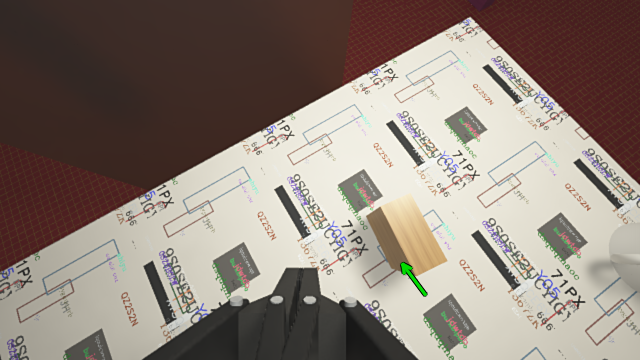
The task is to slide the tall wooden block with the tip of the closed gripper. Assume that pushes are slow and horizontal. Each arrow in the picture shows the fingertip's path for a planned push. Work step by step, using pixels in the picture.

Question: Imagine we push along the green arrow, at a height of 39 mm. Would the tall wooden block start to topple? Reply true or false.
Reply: Center of mass: [399, 234]
Path: [425, 294] to [402, 264]
The push is 39 mm up, and the edge of the base is 34 mm past the center of mass.
Tipping takes table friction over about 0.9, and most tables have less.
Answer: false
